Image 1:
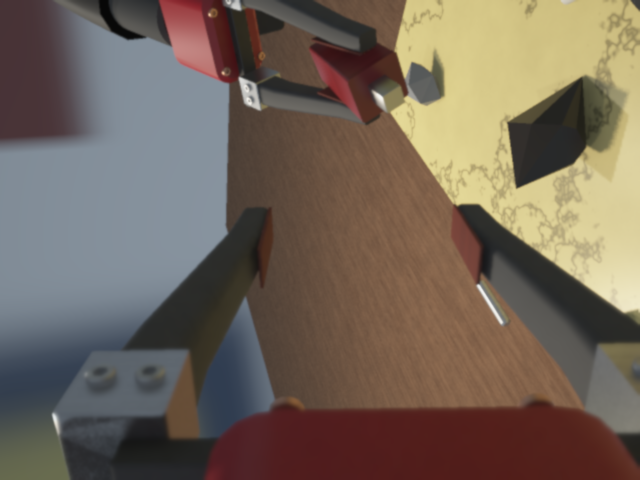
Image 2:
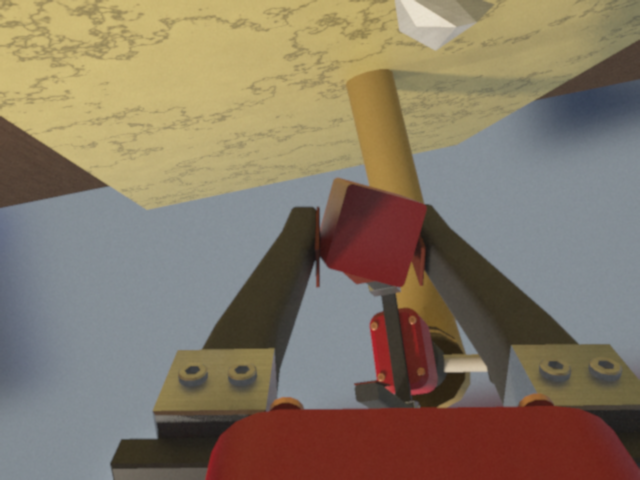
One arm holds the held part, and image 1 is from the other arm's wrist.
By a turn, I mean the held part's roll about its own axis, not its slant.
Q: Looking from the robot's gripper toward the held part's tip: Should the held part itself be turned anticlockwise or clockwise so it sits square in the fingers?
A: anticlockwise

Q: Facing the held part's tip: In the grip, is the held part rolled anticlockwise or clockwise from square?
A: anticlockwise

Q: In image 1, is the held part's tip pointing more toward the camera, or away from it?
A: toward

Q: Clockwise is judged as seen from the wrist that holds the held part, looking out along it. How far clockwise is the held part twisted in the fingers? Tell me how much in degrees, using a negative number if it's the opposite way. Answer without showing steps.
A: +16.4
